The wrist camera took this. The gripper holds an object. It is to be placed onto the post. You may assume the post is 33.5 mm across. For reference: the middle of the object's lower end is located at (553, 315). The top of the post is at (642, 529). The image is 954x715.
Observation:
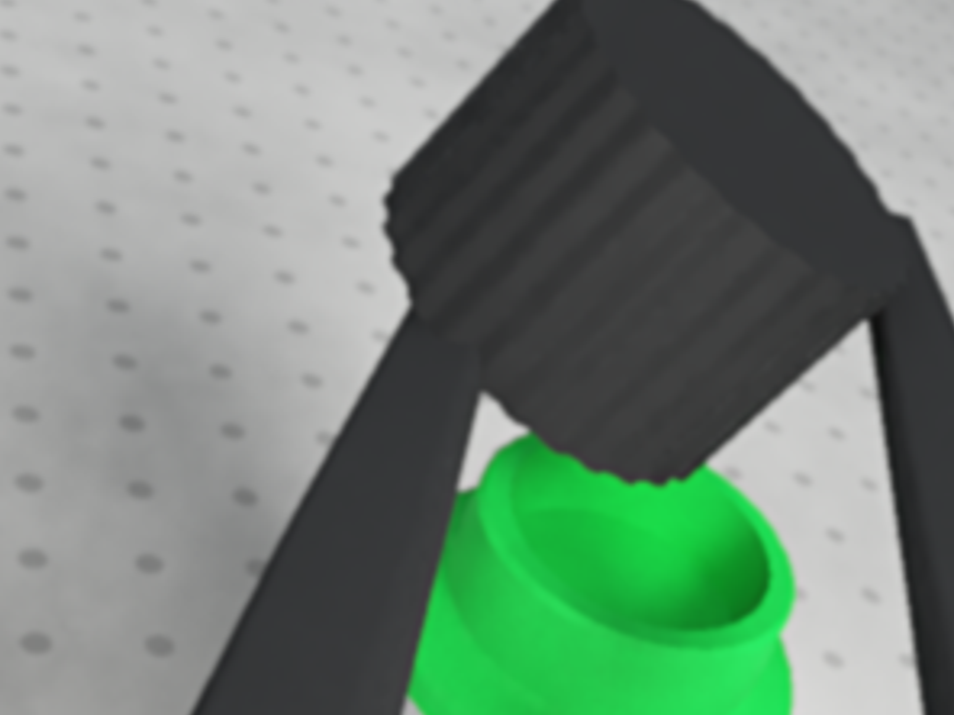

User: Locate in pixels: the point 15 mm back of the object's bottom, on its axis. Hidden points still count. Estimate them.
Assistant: (659, 211)
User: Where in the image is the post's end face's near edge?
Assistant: (607, 627)
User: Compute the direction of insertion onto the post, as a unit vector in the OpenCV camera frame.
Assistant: [-0.37, 0.83, 0.42]
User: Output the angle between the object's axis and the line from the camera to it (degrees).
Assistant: 64
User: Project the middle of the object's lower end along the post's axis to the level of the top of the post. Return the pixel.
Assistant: (494, 456)
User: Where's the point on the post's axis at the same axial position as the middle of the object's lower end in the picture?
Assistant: (709, 390)
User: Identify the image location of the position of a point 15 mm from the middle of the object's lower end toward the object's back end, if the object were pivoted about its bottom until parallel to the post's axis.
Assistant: (609, 182)
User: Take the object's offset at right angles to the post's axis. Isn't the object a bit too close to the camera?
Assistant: No
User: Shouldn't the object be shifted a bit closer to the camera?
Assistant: Yes
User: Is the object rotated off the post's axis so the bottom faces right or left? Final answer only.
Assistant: left
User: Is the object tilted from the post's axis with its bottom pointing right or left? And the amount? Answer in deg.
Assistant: 20° left
